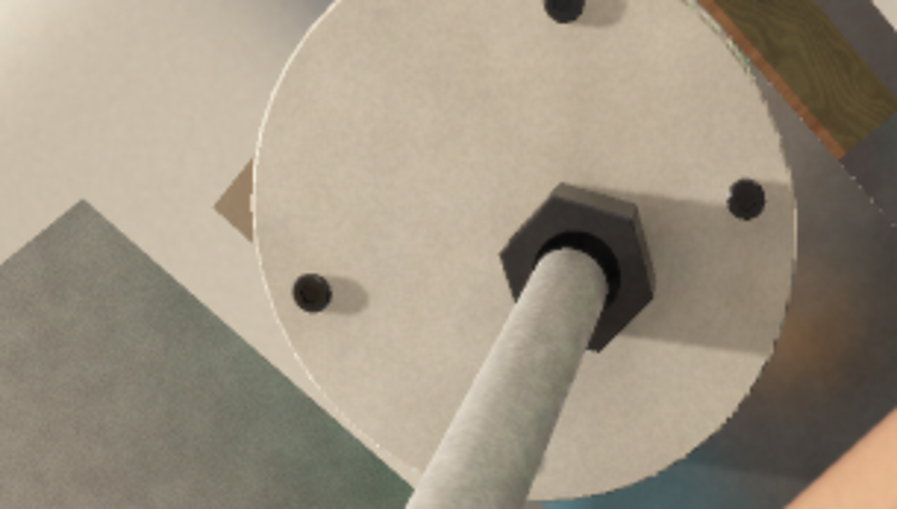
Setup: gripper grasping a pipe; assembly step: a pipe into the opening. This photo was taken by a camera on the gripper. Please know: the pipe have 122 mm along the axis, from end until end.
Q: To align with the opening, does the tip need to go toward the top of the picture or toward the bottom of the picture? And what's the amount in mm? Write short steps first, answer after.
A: Tip at (569, 286), opening at (576, 276)
Gap along the axis ≈ 1.9 mm
Pushed straight in, it lands at (570, 283)
Its miss has a component of 7.0 px toward the bottom of the picture
Scale that way ≈ 6.78 px/mm
Offset = 7.0 / 6.78 = 1.0 mm
Answer: Up, 1.0 mm
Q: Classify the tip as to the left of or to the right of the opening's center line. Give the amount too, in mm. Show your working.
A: Tip at (569, 286), opening at (576, 276)
Gap along the axis ≈ 1.9 mm
Pushed straight in, it lands at (570, 283)
Its miss has a component of 6.0 px to the left
Scale that way ≈ 6.61 px/mm
Offset = 6.0 / 6.61 = 0.9 mm
Answer: Left, 0.9 mm
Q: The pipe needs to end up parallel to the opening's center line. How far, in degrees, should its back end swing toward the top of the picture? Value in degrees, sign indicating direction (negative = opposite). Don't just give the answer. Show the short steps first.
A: Tip at (569, 286)
50 mm back along its center line: (501, 433)
If it were straight, that would be at (531, 376)
The difference has a component of 58.5 px toward the bottom of the picture
At about 8.28 px/mm, that's 58.5 / 8.28 = 7.1 mm
Its back end leans asin(7.1 / 50) = 8° that way, so its tip points toward the top of the picture
Answer: 8
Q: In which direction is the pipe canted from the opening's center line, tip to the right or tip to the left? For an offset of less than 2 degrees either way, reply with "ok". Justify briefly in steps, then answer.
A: Tip at (569, 286)
50 mm back along its center line: (501, 433)
If it were straight, that would be at (531, 376)
The difference has a component of 34.8 px to the left
At about 8.43 px/mm, that's 34.8 / 8.43 = 4.1 mm
Its back end leans asin(4.1 / 50) = 5° that way, so its tip points to the right
Answer: Right
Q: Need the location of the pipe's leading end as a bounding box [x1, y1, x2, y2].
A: [532, 249, 606, 322]
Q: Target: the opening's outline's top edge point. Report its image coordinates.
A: (574, 230)
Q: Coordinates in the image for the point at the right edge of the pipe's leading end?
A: (606, 287)
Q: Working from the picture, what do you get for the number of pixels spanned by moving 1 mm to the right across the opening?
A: 6.6
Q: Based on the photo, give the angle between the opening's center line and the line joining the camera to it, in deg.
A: 12 degrees
